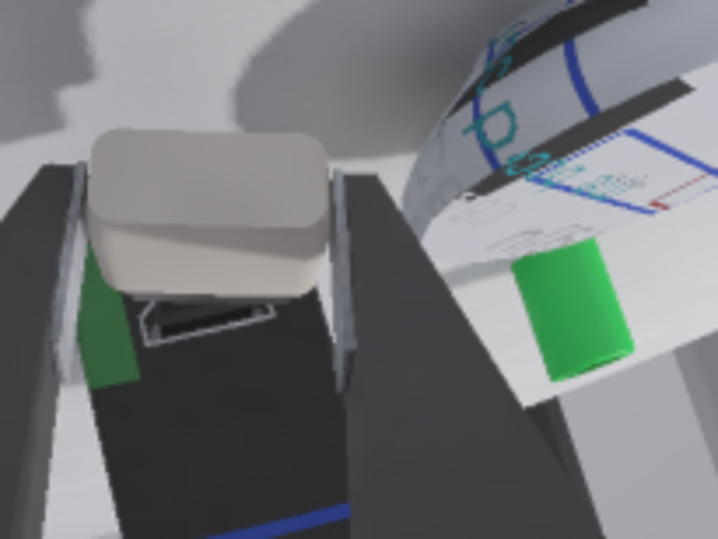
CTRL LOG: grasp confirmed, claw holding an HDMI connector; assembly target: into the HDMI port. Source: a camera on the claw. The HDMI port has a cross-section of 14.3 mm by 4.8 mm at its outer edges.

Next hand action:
Turn the HDMI connector 15° counterclockwise, as seen from its tail end. Move the HDMI connector 1.0 mm left and 3.6 mm toward the top of the picture. Then slide it straight in.
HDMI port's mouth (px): [204, 309]
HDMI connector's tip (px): [211, 280]
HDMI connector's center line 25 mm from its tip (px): [208, 190]

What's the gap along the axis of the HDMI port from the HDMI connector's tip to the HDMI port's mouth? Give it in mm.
Can't tell exactly when looking along the axis: roughly 23 to 37 mm. A side view would settle it.
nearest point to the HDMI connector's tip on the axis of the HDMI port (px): [201, 242]
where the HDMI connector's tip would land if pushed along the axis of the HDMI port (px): [213, 339]
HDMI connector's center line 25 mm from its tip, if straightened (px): [208, 190]
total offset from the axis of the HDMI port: 3.8 mm
